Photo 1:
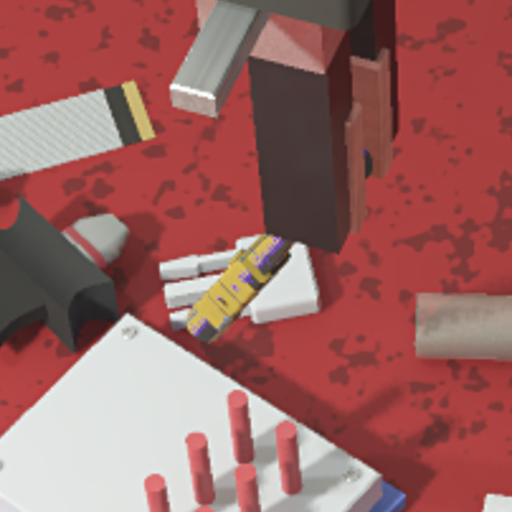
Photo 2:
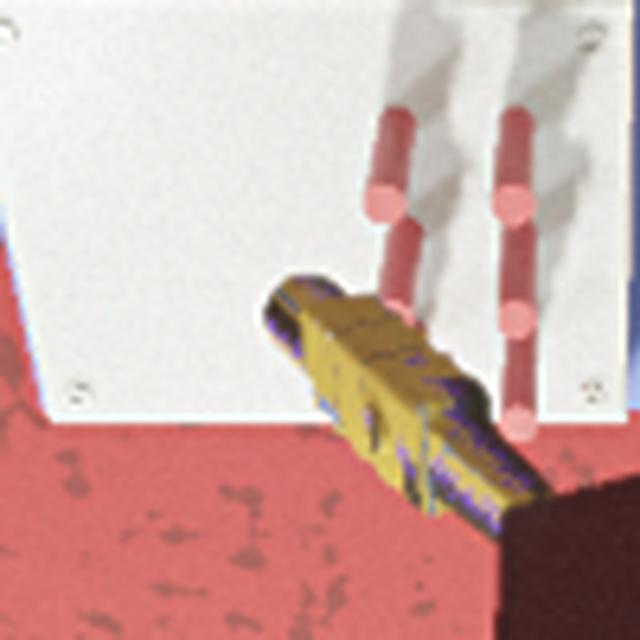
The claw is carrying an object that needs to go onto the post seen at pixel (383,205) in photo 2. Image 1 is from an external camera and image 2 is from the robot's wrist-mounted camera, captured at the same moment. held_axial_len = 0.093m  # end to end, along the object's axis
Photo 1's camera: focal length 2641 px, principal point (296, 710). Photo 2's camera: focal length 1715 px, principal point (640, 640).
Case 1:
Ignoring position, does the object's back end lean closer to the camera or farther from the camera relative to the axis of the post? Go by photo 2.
Closer

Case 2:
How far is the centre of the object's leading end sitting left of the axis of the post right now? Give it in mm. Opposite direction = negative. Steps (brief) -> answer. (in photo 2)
Leading end at (304, 312), post at (383, 205)
Gap along the axis ≈ 26.6 mm
Pushed straight on, it lands at (327, 211)
Its miss has a component of 53.5 px left
Scale that way ≈ 8.07 px/mm
Offset = 53.5 / 8.07 = 6.6 mm
Answer: 6.6

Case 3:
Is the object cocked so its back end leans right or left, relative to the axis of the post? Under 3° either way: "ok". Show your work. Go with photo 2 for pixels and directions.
Leading end at (304, 312)
50 mm back along its center line: (499, 492)
If it were straight, that would be at (243, 575)
The difference has a component of 233.5 px right
At about 10.86 px/mm, that's 233.5 / 10.86 = 21.5 mm
Its back end leans asin(21.5 / 50) = 25° that way, so its leading end points left
Answer: Right

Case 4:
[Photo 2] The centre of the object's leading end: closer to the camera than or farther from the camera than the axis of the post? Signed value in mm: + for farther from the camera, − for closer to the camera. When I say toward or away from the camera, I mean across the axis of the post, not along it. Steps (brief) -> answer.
Photo 2: leading end at (304, 312), post at (383, 205)
Photo 1: leading end at (205, 323), post at (237, 398)
Let g be the gap along the axis, d the offset away from photo 2's camera, and s the offset to the right in photo 2
s ≈ -6.6 mm
In photo 2 it looks 13.7 mm out along the axis: 0.43 g + 0.9 d + 0.03 s = 13.7
In photo 1 it looks 19.4 mm out along the axis: 0.59 g - 0.39 d - 0.7 s = 19.4
Solving: g = 26.8 mm, d = 2.6 mm
Answer: 2.6
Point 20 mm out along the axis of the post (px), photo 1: (231, 350)
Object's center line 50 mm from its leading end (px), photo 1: (279, 241)
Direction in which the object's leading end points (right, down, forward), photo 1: [-0.38, 0.25, 0.89]
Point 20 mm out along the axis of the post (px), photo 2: (370, 279)
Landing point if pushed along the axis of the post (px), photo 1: (213, 387)
